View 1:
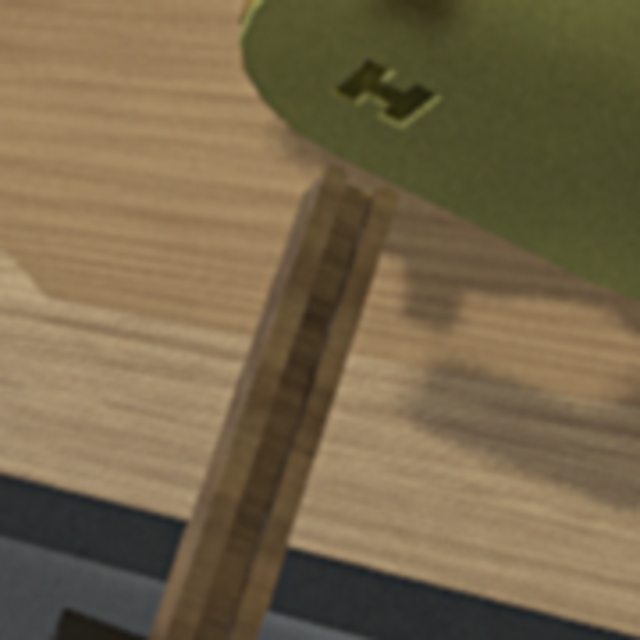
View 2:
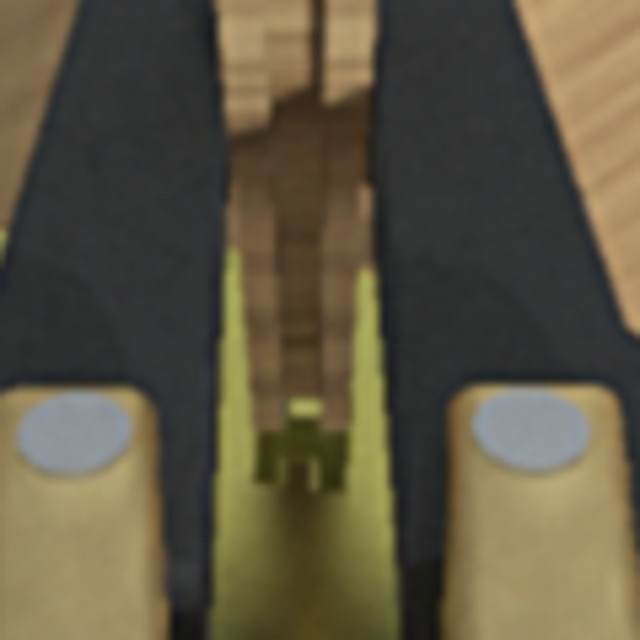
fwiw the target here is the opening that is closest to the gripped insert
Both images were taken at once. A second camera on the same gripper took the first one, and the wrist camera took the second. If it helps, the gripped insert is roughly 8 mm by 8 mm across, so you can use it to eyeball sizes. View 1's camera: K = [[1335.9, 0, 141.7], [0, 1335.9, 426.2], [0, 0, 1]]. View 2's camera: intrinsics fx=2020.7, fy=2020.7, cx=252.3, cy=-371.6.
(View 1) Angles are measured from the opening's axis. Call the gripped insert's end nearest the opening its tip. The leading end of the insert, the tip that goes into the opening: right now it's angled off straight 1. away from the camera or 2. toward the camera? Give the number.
1

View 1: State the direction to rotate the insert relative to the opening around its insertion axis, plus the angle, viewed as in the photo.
clockwise, 6°

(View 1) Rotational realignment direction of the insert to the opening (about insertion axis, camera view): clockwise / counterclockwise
clockwise

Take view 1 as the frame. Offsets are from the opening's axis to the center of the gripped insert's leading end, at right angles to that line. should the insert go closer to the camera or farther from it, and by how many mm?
closer to the camera, 0.8 mm

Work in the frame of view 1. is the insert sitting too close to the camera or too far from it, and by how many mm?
too far from the camera, 0.8 mm
